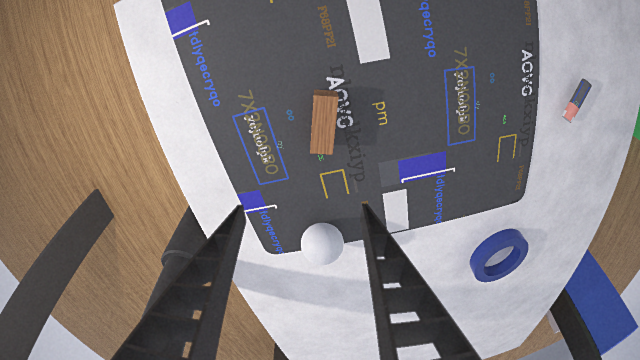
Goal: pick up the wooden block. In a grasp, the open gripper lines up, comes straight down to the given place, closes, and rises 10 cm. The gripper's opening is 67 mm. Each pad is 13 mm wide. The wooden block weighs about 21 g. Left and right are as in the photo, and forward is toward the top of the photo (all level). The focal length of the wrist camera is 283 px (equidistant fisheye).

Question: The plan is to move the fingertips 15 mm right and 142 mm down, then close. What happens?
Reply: It's held firmly, and lifts cleanly.
